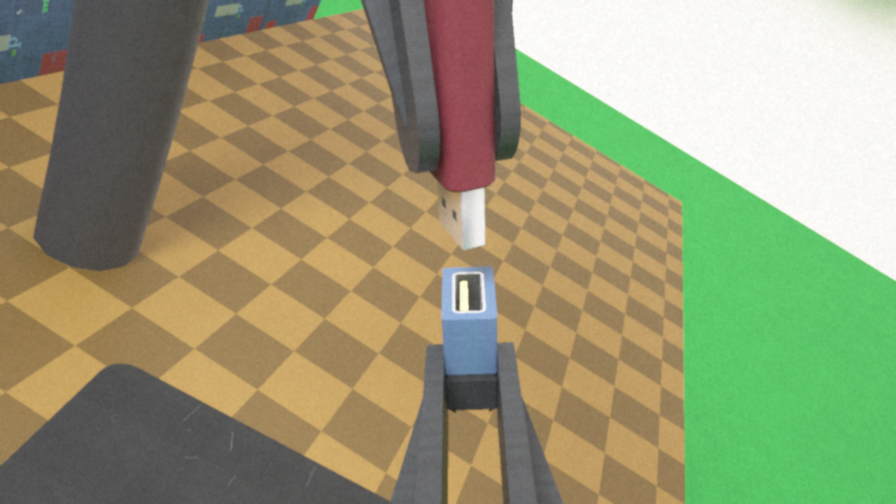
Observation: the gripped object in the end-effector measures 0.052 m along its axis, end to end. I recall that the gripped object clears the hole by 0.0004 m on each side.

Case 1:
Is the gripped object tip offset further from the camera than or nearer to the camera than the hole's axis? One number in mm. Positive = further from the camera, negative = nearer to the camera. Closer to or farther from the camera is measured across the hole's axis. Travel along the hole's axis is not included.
+2.0

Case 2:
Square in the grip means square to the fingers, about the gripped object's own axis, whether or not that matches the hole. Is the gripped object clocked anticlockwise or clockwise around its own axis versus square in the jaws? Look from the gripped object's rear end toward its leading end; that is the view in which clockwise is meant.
Anticlockwise

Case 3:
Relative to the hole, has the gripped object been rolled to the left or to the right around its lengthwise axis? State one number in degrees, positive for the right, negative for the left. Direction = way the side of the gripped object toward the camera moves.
+22

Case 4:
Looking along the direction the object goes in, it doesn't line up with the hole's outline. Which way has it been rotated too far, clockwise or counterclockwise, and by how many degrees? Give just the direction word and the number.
counterclockwise 22

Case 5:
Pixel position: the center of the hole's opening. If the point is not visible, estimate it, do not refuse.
(468, 291)

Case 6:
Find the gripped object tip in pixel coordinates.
(461, 233)

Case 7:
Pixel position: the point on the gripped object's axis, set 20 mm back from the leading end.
(457, 132)

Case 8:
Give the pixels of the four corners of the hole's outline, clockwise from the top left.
(454, 274), (480, 273), (483, 310), (455, 311)

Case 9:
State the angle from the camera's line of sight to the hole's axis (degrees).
56

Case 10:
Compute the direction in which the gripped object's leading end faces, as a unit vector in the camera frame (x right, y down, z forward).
[0.04, 0.85, 0.52]

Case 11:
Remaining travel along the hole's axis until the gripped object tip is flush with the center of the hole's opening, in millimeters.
11.8 mm

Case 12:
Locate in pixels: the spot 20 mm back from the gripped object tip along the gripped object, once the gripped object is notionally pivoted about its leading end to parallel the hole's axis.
(457, 132)

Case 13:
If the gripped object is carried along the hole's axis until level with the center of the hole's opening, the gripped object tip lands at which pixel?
(463, 286)
